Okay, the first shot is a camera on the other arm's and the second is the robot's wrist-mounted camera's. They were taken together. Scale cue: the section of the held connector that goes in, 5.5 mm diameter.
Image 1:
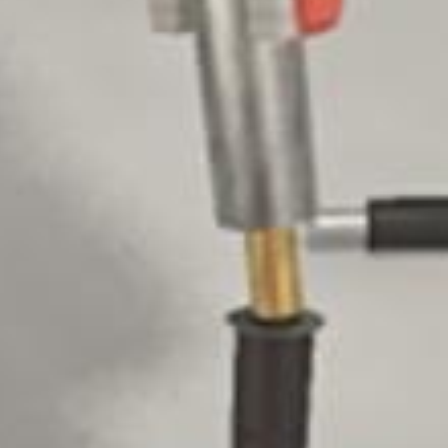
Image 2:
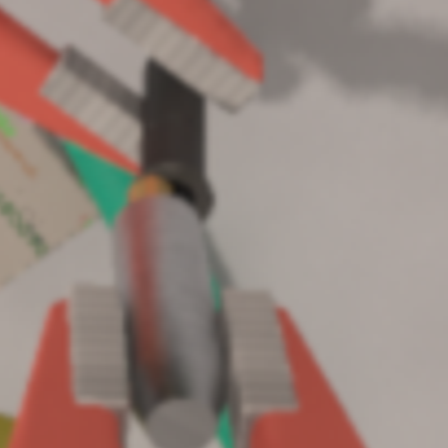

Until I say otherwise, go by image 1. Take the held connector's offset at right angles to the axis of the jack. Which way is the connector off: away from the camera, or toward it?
toward
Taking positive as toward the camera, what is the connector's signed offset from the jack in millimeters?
+3 mm
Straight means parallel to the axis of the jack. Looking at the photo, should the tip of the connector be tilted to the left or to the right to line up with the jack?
To the left.
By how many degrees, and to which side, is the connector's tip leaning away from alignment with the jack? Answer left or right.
8.5 degrees, right
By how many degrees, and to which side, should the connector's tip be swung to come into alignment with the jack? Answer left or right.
8.5 degrees, left
